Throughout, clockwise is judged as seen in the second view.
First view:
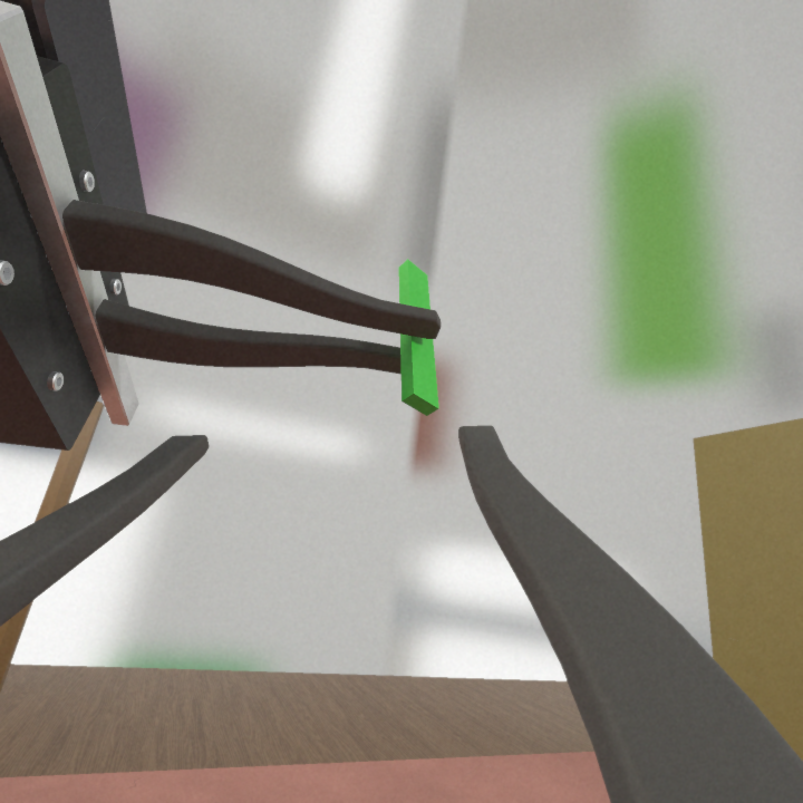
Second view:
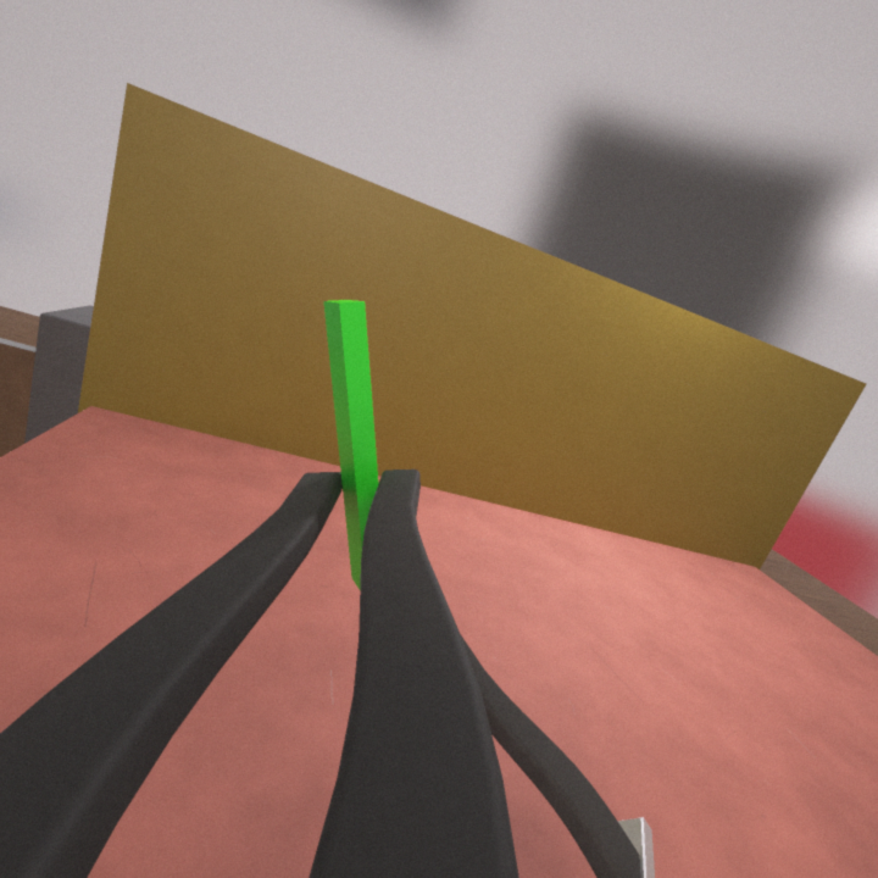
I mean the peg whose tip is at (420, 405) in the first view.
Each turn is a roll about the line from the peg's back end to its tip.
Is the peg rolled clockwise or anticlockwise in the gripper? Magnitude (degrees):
29° anticlockwise
